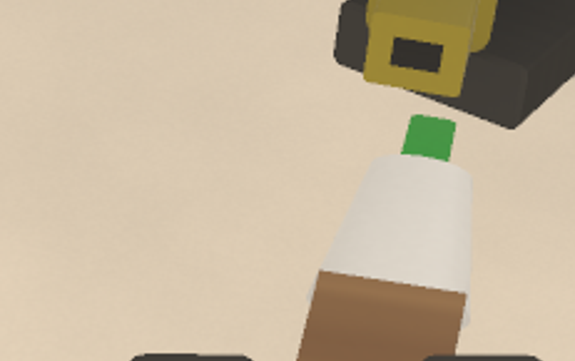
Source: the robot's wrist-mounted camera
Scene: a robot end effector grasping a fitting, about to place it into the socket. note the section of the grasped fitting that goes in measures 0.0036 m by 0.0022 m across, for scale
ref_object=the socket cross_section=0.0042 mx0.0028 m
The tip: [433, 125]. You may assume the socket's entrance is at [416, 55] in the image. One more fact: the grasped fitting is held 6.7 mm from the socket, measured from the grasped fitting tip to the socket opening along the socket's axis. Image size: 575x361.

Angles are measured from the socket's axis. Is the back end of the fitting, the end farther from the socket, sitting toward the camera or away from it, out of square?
Toward the camera
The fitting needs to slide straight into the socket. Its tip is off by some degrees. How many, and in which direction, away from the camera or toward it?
5.0 degrees, away from the camera.
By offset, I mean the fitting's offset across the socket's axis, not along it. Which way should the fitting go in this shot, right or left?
It should go left.
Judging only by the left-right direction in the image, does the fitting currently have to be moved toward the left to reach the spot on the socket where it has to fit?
Yes
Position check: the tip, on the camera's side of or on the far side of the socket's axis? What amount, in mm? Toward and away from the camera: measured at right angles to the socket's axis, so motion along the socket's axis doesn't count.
2.2 mm to the far side
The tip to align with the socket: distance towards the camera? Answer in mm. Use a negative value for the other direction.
2.2
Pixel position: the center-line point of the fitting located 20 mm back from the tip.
[404, 245]
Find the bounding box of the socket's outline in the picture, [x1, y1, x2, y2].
[389, 36, 443, 73]
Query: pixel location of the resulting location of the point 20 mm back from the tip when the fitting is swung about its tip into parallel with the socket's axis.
[397, 265]
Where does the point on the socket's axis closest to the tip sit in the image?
[405, 94]
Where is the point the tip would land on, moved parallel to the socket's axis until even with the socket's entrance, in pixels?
[443, 85]
